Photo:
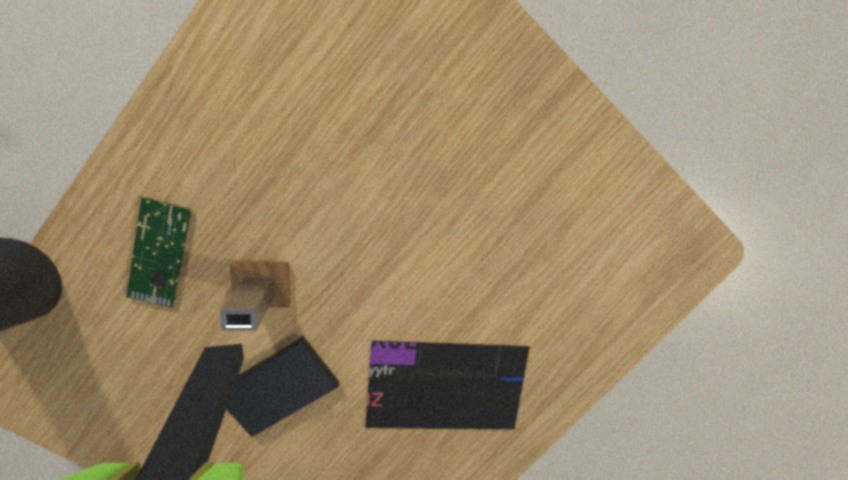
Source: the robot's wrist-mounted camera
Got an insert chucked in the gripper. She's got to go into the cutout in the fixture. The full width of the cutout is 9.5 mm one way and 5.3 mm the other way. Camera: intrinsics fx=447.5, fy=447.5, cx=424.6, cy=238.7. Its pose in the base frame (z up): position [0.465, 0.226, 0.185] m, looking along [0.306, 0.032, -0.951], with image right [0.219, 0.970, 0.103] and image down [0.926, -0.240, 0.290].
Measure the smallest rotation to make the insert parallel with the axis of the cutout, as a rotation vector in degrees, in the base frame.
[5, -1, 0]
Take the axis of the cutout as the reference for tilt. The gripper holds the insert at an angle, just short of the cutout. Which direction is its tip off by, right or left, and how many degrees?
Left, 5 degrees
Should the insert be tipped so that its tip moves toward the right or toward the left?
Its tip should move toward the right.
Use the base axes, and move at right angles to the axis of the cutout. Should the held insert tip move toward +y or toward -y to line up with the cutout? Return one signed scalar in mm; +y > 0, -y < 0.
-25.7
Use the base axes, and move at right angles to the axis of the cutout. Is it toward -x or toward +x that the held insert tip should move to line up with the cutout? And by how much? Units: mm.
+x, 21.8 mm
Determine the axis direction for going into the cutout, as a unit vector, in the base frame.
[0.00, 0.00, -1.00]
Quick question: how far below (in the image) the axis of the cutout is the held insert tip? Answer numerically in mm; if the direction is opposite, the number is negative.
-26.9
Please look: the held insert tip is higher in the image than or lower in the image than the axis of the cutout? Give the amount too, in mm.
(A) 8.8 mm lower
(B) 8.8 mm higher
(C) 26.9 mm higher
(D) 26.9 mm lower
C
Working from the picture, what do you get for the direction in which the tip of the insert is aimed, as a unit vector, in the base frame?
[-0.02, -0.09, -1.00]
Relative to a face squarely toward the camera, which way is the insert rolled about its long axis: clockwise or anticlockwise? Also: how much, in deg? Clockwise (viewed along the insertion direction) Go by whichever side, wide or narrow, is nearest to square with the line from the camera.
anticlockwise, 27°
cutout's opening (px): [238, 320]
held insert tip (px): [224, 352]
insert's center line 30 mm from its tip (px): [185, 442]
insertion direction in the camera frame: [-0.10, -0.29, 0.95]
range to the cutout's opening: 19.9 cm
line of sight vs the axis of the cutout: 31°
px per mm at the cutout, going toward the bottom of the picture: 2.3
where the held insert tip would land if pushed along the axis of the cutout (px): [283, 255]
